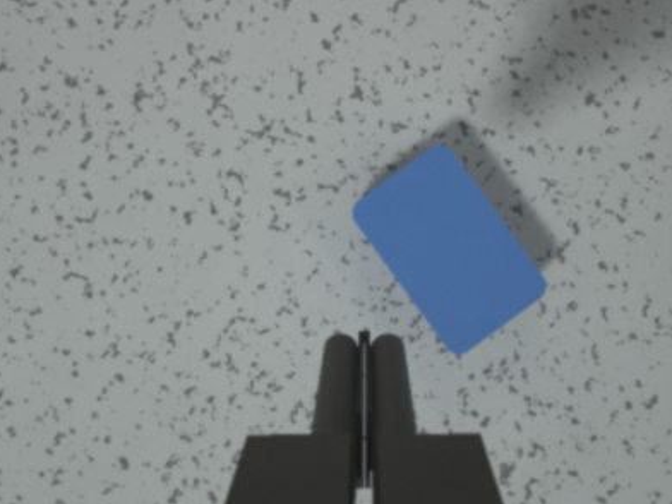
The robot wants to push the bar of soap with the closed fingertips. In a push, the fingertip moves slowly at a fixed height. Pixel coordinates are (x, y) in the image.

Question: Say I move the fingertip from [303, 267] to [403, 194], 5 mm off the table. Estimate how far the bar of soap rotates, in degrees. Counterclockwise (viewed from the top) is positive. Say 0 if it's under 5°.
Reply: -33
